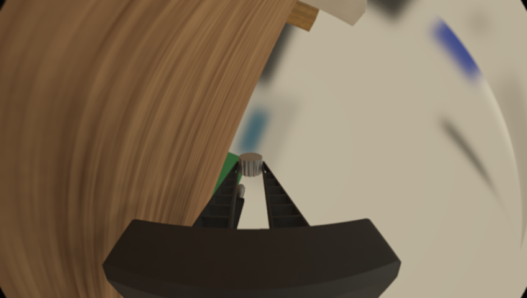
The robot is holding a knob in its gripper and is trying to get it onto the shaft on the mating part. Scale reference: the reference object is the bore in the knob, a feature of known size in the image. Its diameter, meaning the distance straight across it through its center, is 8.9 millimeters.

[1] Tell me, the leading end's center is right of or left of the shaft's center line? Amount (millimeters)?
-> right, 5.5 mm

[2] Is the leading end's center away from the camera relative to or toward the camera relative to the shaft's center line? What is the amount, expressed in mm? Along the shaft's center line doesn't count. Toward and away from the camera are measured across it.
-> away, 8.7 mm

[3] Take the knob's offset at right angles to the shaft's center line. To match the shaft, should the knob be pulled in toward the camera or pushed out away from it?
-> Pulled in

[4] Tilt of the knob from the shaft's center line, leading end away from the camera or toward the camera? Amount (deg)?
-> away, 1°

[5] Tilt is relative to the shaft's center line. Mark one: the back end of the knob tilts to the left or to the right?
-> left
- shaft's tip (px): [241, 185]
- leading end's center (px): [250, 171]
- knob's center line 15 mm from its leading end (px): [250, 158]
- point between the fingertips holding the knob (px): [250, 163]
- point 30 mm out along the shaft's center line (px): [248, 158]
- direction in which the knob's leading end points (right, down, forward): [-0.03, 0.94, 0.33]
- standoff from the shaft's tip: 13.1 mm
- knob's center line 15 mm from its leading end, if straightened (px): [254, 158]
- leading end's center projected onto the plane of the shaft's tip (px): [247, 182]
